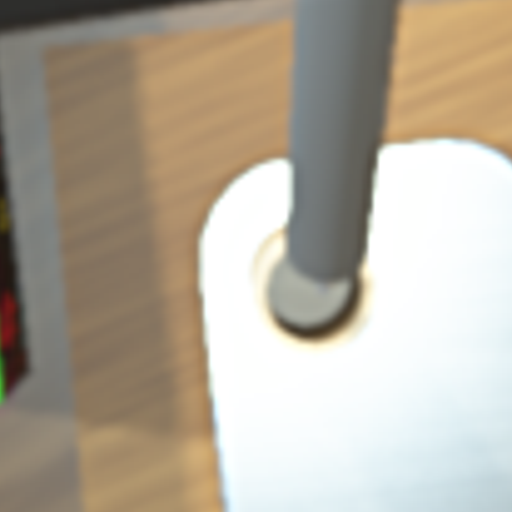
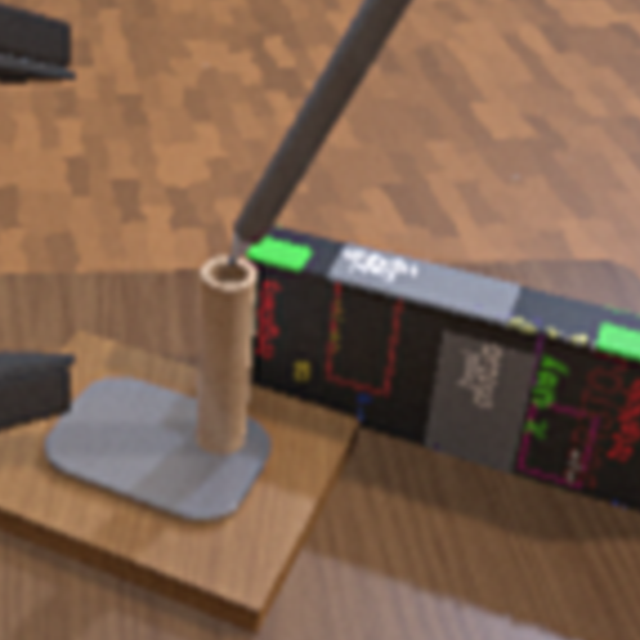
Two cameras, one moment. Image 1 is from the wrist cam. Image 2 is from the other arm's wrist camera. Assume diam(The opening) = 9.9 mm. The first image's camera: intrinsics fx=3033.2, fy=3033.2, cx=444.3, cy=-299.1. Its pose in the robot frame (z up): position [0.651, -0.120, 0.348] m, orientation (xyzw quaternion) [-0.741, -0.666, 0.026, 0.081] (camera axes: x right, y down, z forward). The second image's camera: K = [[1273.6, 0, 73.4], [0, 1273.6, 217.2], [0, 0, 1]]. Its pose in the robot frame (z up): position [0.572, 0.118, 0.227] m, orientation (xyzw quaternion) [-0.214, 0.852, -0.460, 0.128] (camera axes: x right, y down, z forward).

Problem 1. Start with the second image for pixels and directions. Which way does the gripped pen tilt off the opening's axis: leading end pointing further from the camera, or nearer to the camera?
Further
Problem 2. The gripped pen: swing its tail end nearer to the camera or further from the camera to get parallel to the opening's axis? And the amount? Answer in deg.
11° further
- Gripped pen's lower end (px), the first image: (324, 286)
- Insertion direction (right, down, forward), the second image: [0.02, 0.84, 0.54]
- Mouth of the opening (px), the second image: (228, 272)
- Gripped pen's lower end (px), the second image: (230, 263)
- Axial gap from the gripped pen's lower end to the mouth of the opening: 3.4 mm
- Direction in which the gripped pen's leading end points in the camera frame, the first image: [-0.06, 0.53, 0.85]
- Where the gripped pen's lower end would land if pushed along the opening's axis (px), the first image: (323, 285)
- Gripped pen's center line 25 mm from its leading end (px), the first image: (332, 184)
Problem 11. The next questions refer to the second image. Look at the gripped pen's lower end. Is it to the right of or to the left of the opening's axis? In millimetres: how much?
0.2 mm right
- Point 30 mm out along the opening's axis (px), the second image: (234, 163)
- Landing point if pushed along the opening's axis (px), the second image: (229, 275)
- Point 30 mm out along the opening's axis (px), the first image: (324, 304)
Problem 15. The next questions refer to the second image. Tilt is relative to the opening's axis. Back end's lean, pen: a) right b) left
a
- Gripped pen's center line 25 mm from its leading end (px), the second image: (273, 191)
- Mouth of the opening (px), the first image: (315, 292)
